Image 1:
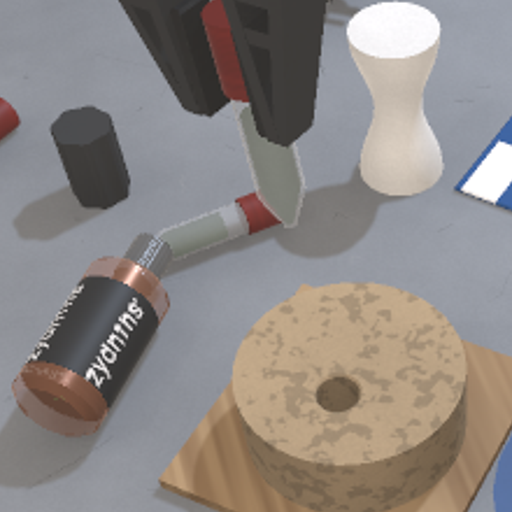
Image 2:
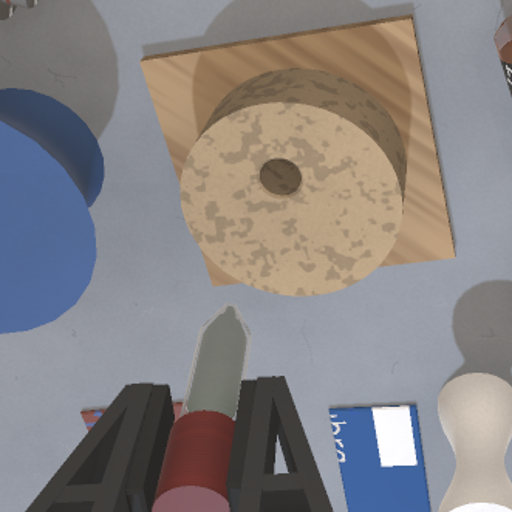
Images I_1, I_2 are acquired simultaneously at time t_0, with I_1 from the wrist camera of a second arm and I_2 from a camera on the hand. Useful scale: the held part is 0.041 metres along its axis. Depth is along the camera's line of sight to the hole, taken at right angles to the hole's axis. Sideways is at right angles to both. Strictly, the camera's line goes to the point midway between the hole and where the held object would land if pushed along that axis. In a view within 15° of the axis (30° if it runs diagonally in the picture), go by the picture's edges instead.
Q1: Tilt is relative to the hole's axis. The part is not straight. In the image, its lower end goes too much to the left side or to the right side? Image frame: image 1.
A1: right

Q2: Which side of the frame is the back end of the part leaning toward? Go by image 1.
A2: Left

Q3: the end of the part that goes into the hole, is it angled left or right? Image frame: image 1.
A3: right

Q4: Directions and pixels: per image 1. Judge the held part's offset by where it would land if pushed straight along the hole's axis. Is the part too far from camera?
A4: No

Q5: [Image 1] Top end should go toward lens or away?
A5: toward

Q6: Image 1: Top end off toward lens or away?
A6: away

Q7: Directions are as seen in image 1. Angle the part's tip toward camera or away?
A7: away

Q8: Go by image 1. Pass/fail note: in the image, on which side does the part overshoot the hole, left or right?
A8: Left
